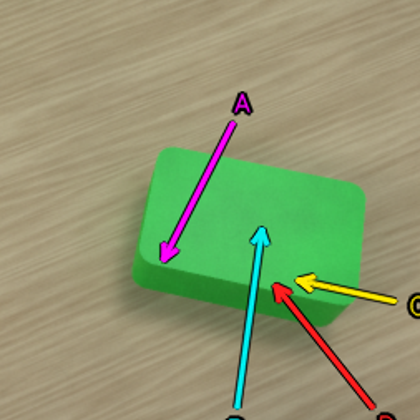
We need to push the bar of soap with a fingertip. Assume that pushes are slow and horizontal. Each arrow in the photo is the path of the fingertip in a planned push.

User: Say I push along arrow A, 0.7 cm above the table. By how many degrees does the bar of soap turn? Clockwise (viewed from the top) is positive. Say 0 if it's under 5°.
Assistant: -50
